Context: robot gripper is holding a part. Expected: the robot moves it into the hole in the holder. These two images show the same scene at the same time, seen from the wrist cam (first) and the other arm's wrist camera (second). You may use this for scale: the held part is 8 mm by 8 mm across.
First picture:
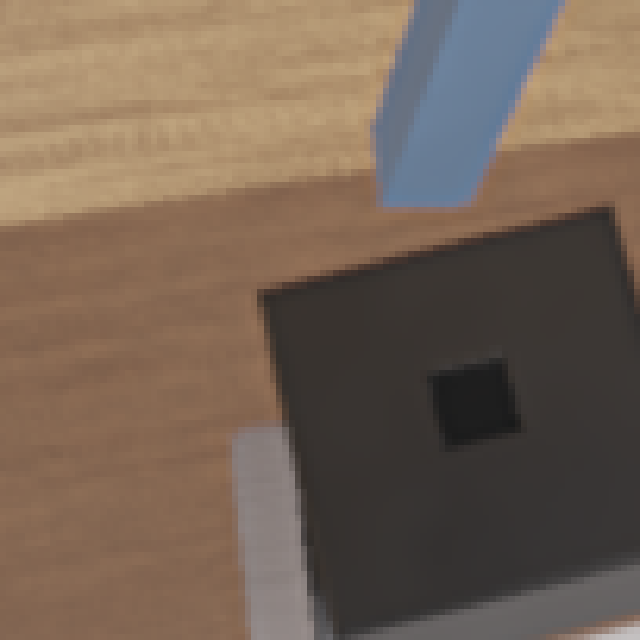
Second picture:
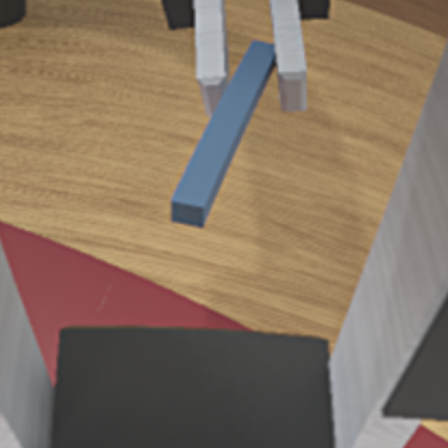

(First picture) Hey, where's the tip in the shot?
(419, 166)
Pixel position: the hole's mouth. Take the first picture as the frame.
(474, 402)
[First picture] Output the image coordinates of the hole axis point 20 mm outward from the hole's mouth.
(459, 344)
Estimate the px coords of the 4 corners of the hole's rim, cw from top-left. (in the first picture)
(425, 374), (503, 355), (522, 429), (444, 449)
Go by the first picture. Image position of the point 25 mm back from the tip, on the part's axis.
(479, 19)
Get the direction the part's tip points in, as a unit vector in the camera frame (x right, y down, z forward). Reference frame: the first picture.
[-0.35, 0.41, 0.84]
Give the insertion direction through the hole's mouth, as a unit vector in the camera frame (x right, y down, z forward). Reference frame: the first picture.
[-0.09, 0.37, 0.92]
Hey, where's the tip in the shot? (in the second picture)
(186, 215)
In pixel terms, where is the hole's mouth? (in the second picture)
(185, 382)
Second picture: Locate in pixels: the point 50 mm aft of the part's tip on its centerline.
(241, 98)
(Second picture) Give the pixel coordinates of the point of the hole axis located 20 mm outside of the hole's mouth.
(186, 296)
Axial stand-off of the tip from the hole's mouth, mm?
49.0 mm
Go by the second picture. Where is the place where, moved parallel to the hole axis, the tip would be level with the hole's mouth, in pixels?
(184, 396)
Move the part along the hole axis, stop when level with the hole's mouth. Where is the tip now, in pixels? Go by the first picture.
(462, 344)
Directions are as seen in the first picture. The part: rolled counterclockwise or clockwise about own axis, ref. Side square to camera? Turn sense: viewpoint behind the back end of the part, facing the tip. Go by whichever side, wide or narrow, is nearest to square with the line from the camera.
counterclockwise
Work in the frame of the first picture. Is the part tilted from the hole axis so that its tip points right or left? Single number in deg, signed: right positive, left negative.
-16
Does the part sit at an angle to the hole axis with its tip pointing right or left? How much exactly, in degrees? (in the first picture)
left, 16°
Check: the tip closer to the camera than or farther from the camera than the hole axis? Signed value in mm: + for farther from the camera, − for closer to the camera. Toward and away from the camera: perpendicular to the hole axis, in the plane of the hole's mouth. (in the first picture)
7.0
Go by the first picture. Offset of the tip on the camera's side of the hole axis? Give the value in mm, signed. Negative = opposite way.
-7.0
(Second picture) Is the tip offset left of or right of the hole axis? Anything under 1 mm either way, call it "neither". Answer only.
neither
